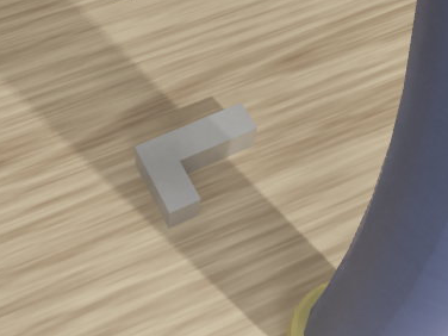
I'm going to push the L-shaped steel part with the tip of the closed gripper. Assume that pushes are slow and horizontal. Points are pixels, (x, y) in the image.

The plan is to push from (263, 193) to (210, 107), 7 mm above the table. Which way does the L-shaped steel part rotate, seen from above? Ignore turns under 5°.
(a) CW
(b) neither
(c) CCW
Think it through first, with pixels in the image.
In the image, it goes mostly up.
The center of mass is at (189, 159). Projected to the push's height, it's at (188, 164).
The push's line passes right of the center of mass.
Pushing up, right of the center of mass, turns it counterclockwise.
Answer: c
